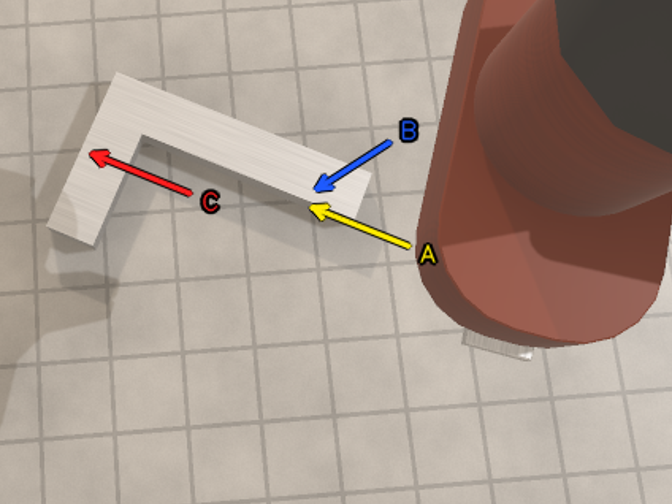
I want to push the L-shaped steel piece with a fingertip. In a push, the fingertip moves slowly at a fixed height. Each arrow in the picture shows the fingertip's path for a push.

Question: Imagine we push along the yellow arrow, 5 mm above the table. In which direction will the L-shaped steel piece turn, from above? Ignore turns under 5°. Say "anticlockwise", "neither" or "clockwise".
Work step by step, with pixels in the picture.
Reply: The push goes from [408, 246] to [313, 207].
In the picture, it goes mostly left.
The center of mass is at [191, 158].
The push's line passes through the center of mass.
Pushing left, through the center of mass, slides it with almost no turn.
Answer: neither
